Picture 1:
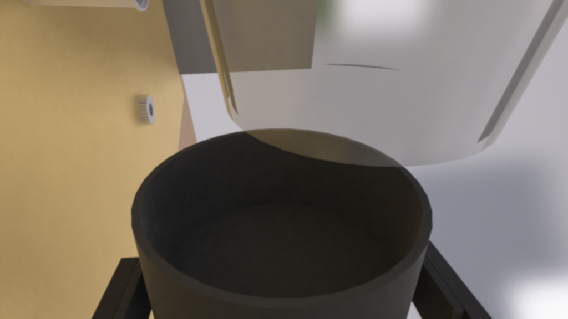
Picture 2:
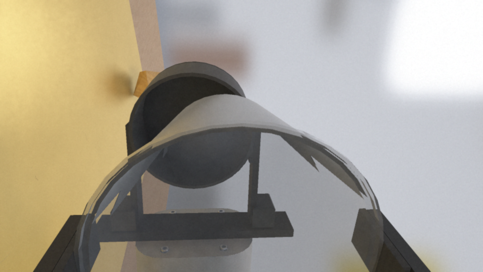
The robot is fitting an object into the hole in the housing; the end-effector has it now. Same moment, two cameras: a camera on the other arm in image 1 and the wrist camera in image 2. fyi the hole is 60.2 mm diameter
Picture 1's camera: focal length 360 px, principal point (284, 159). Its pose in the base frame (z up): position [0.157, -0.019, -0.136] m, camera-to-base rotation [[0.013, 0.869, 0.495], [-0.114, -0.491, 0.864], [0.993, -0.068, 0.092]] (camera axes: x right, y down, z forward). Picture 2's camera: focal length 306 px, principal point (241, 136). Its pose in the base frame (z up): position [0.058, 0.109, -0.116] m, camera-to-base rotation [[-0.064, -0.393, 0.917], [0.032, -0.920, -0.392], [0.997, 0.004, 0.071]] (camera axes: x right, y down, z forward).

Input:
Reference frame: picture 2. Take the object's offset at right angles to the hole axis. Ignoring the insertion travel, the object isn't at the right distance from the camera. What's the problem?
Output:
It's too close to the camera.
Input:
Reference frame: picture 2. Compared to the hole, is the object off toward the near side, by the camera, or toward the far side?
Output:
Toward the near side, 1.1 mm.
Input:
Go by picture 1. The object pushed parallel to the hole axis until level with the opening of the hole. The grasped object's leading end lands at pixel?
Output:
(346, 182)
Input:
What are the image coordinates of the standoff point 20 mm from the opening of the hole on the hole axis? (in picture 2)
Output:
(191, 152)
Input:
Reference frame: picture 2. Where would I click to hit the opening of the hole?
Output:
(193, 135)
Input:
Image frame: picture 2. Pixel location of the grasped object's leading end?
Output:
(224, 150)
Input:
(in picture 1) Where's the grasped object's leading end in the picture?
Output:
(356, 101)
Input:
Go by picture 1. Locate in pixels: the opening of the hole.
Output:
(282, 187)
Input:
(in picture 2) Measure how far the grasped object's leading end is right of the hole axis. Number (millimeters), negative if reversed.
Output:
+14.9
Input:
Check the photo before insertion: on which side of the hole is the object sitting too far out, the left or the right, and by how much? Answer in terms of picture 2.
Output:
The right, 14.9 mm
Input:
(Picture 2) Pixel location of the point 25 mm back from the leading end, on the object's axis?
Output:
(227, 179)
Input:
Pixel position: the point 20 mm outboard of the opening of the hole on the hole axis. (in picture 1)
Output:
(284, 103)
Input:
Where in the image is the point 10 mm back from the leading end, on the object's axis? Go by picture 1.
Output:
(362, 51)
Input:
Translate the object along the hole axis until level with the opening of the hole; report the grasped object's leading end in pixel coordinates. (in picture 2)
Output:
(222, 133)
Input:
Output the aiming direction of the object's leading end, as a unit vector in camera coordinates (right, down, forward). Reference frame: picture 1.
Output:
[-0.02, 0.87, 0.49]
